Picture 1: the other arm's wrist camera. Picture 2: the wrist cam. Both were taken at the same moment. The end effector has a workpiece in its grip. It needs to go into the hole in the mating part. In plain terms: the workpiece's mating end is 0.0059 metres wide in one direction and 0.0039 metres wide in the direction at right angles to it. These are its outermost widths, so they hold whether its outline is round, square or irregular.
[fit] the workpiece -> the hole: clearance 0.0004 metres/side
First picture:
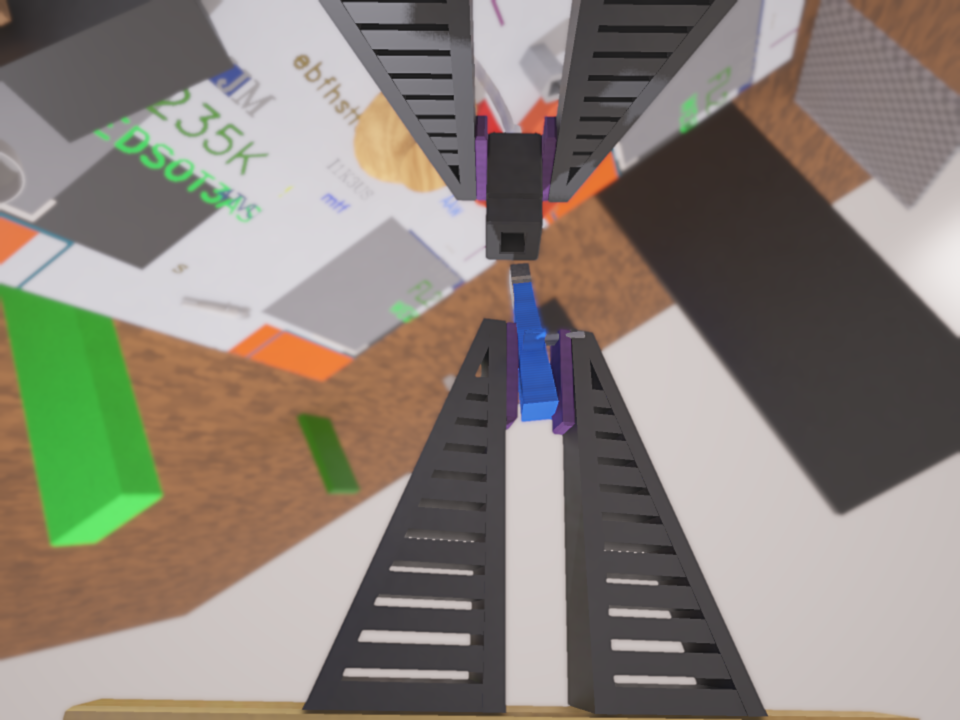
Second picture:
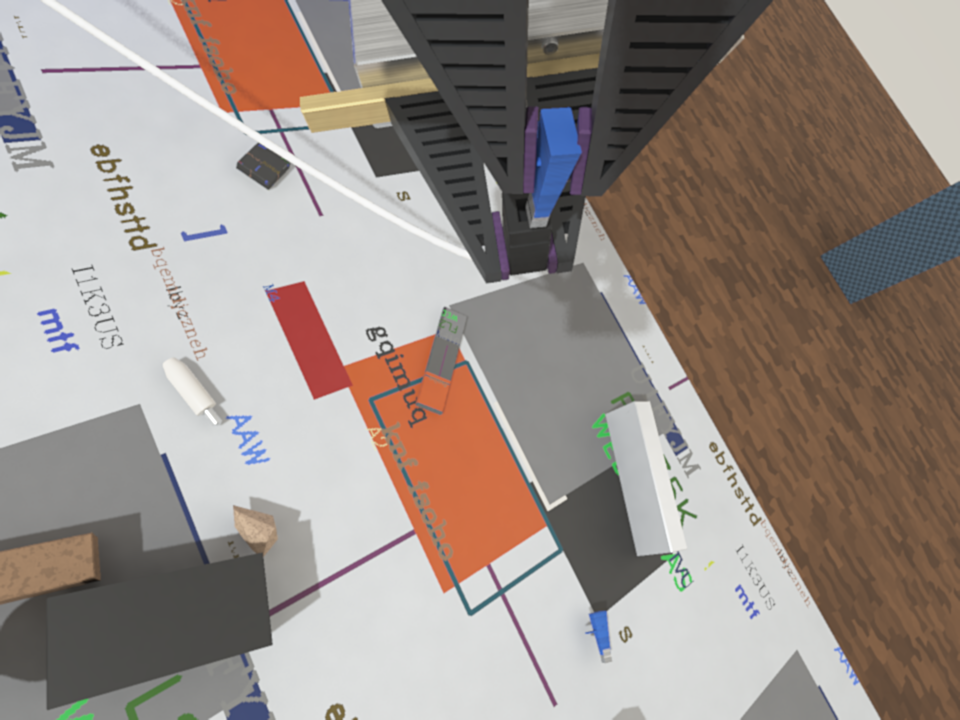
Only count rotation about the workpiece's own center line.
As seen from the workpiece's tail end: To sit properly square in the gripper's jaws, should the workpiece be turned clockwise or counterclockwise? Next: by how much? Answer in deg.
Clockwise, 13 degrees
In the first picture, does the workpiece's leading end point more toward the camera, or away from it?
Away
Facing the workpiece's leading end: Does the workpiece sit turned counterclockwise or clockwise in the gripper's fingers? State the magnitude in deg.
Clockwise, 13 degrees
